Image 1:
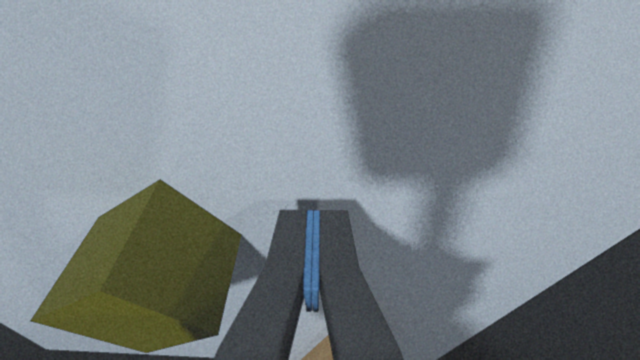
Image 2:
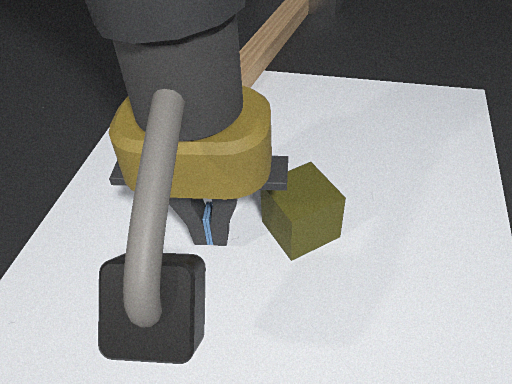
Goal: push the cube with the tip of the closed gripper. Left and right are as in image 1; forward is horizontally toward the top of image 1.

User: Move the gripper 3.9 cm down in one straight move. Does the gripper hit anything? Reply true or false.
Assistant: true
